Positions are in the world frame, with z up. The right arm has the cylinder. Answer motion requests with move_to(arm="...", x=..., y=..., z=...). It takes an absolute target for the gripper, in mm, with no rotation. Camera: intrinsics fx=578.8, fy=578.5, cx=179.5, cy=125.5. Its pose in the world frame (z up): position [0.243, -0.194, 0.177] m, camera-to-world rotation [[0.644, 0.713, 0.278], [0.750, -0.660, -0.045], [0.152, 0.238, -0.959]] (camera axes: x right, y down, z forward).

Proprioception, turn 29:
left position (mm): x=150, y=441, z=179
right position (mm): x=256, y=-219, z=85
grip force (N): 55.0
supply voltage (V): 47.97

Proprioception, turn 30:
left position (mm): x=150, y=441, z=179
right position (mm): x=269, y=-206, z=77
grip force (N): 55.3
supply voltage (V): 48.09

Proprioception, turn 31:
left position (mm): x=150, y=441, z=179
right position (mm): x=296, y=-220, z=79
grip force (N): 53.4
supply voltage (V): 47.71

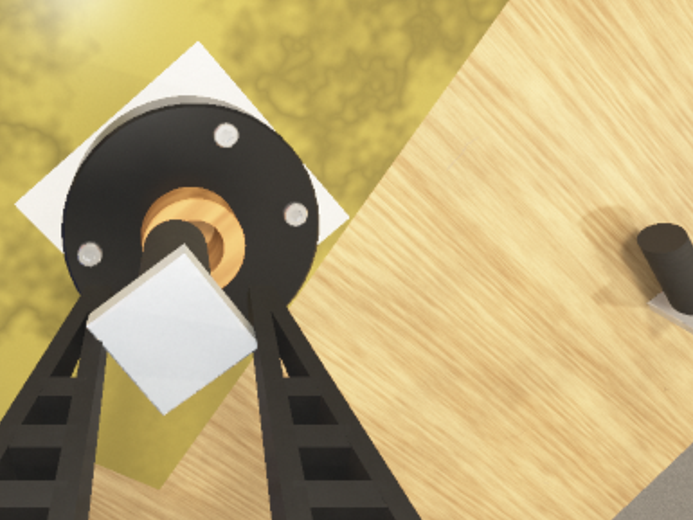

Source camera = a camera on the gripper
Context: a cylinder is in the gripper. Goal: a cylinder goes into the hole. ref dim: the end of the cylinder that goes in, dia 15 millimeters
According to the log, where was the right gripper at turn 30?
x=269, y=-206, z=77
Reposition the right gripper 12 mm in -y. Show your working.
Now at x=296, y=-220, z=79
Move by x=0, y=-12, z=0
x: 296 + 0 = 296
y: -220 - 12 = -232
z: 79 + 0 = 79
So: move_to(arm="right", x=296, y=-232, z=79)
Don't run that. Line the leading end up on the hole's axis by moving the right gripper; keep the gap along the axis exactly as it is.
move_to(arm="right", x=305, y=-220, z=80)
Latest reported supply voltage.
47.71 V
